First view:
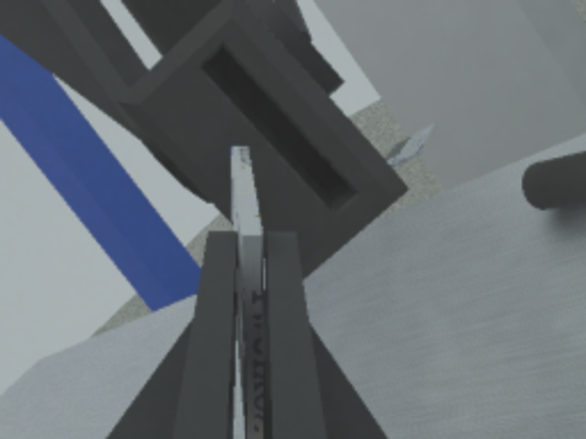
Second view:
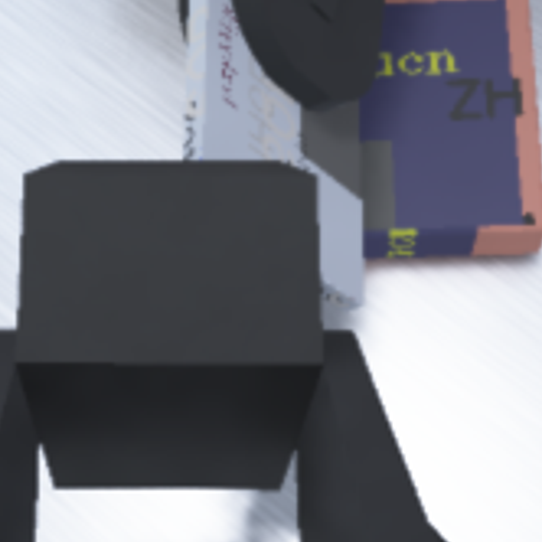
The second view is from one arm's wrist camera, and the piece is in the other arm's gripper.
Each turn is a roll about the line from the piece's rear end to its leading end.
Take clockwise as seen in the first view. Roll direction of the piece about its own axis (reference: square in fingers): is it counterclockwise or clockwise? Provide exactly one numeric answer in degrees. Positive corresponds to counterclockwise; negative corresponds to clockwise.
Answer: +2
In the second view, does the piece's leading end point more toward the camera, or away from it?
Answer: toward
